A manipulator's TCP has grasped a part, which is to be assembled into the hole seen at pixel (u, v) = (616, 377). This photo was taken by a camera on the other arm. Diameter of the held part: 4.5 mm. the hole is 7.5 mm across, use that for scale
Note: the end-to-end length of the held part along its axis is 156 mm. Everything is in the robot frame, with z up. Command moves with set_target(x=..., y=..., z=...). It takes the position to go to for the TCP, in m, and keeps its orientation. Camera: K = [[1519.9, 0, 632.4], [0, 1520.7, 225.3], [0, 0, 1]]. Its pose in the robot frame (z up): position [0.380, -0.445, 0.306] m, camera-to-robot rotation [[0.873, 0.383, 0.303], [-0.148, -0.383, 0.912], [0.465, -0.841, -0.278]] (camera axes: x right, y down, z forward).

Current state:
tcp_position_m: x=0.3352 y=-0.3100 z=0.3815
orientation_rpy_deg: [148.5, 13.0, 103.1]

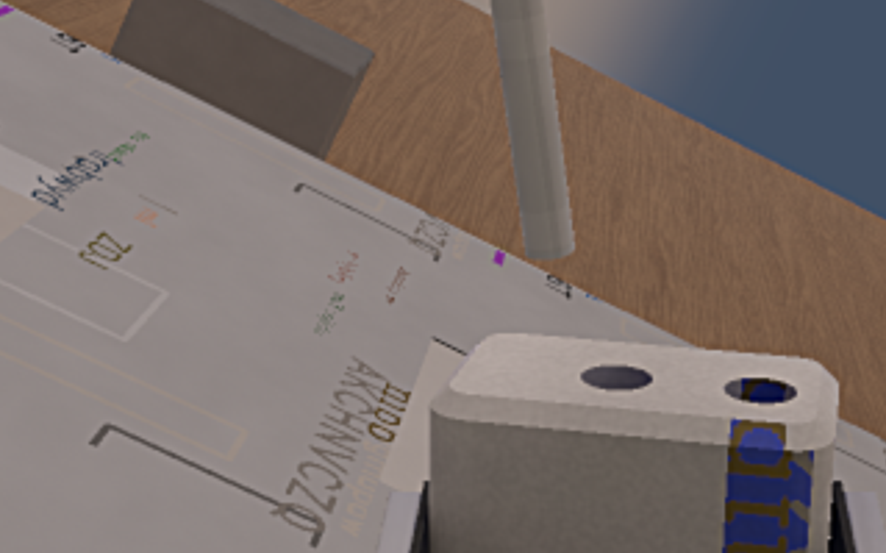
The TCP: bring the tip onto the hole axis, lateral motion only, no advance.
set_target(x=0.3438, y=-0.2966, z=0.3835)
